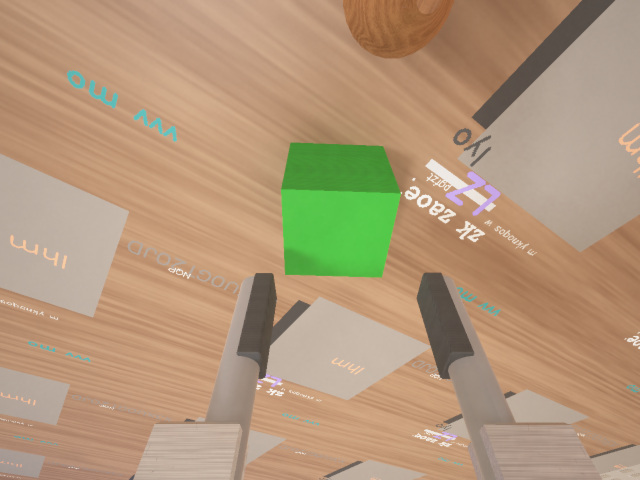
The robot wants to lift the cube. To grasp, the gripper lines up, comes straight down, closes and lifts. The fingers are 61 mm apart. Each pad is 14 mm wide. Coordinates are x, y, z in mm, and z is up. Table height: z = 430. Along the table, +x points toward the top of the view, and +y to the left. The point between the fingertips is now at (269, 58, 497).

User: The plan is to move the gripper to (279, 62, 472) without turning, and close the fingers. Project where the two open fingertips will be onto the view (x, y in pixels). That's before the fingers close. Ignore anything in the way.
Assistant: (270, 230) and (401, 230)

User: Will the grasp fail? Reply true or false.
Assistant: false

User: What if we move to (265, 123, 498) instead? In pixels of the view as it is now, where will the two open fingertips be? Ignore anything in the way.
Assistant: (127, 293) and (267, 292)

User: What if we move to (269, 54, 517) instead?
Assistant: (281, 324) and (443, 324)
